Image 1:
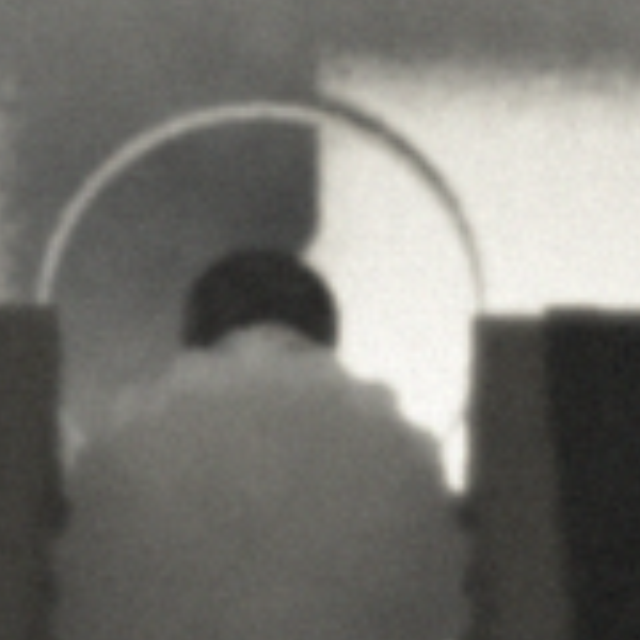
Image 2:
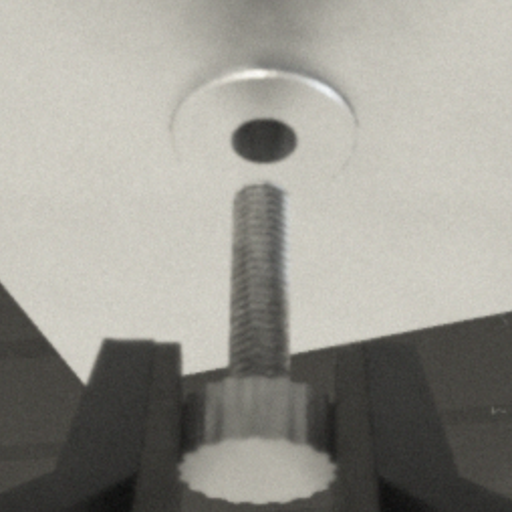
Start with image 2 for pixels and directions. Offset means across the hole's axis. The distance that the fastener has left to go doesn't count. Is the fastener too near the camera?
Yes
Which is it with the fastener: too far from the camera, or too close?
Too close to the camera, 0.6 mm.
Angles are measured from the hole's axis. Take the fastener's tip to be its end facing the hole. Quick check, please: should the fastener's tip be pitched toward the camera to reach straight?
No
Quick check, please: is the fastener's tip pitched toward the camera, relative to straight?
Yes
